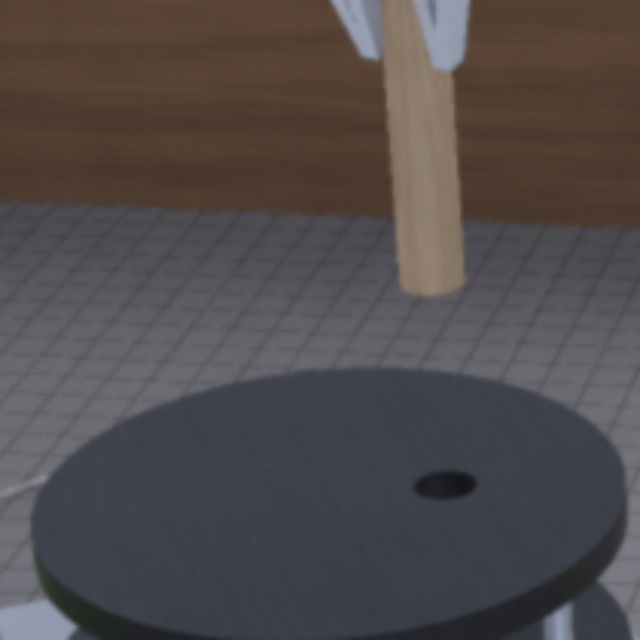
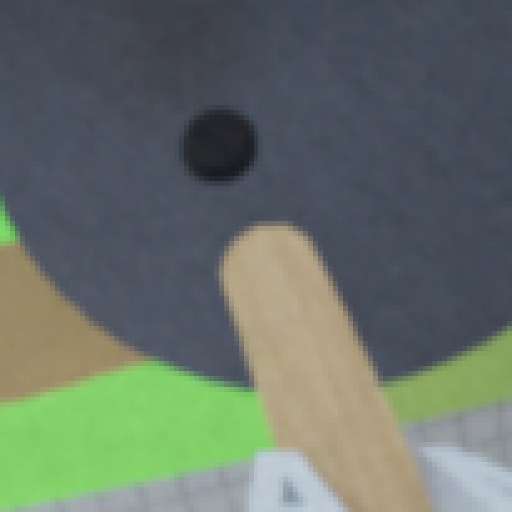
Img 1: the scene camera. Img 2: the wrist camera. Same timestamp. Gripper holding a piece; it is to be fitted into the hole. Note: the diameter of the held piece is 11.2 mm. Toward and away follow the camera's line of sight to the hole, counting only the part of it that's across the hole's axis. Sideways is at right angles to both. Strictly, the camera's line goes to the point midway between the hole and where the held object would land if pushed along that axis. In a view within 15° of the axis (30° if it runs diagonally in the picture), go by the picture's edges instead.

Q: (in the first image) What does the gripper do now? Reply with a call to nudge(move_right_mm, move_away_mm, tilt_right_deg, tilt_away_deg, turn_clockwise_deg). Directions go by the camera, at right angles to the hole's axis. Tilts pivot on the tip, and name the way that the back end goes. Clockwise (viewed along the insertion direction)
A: nudge(0.0, -0.1, 0, 0, 0)

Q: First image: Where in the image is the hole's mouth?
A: (445, 485)

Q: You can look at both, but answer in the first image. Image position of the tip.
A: (432, 282)

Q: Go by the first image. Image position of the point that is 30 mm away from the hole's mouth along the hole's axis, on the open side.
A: (435, 332)

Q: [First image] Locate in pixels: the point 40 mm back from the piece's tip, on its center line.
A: (417, 66)

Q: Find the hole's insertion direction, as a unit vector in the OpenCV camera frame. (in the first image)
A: [0.04, 0.92, 0.39]

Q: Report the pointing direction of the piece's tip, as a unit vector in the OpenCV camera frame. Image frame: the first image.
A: [0.04, 0.92, 0.39]

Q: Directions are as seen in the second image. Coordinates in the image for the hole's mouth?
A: (219, 146)

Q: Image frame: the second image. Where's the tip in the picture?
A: (269, 269)

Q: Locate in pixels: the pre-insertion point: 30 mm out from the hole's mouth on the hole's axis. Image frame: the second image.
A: (255, 234)

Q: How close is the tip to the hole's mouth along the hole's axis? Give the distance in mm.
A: 40 mm

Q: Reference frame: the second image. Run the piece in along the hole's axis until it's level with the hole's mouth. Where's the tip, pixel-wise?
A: (219, 147)

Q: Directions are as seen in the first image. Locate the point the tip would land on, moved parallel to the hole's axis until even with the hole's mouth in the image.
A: (445, 485)

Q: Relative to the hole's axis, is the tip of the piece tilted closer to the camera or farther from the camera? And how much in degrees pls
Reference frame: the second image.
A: 0 degrees
